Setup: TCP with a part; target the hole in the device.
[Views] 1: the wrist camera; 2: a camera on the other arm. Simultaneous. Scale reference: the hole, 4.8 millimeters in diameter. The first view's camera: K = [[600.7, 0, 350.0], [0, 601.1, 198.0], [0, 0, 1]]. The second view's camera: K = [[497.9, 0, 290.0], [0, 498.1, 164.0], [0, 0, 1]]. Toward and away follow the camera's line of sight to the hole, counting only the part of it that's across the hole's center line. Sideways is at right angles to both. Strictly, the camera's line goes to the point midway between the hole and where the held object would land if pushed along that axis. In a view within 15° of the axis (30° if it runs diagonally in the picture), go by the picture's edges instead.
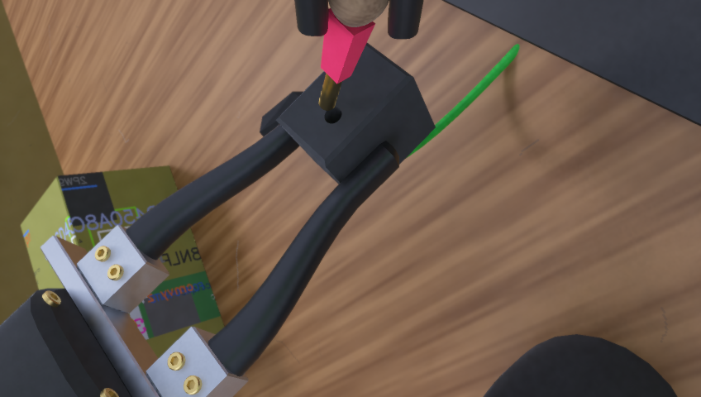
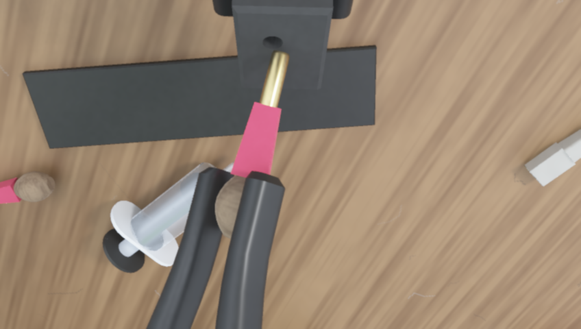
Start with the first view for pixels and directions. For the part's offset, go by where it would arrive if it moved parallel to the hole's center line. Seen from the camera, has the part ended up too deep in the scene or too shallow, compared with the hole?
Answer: Too deep
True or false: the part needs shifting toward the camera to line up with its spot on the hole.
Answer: True
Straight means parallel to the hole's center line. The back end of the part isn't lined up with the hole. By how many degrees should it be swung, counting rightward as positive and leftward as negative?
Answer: -30.9°
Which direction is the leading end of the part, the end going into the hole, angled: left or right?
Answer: left
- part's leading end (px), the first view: (326, 105)
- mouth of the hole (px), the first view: (333, 115)
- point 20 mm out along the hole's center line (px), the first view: (302, 74)
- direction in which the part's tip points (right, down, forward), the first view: [-0.21, 0.50, 0.84]
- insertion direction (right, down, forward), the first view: [0.32, 0.34, 0.88]
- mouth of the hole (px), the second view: (272, 42)
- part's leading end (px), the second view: (281, 52)
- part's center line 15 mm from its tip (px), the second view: (265, 114)
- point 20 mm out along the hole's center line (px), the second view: (270, 117)
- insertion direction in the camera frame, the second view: [0.01, -0.92, 0.40]
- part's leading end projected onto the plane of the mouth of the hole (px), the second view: (281, 44)
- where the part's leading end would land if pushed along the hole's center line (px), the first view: (329, 109)
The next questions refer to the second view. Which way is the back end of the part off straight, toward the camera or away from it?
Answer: Away from the camera, by 29.8°.
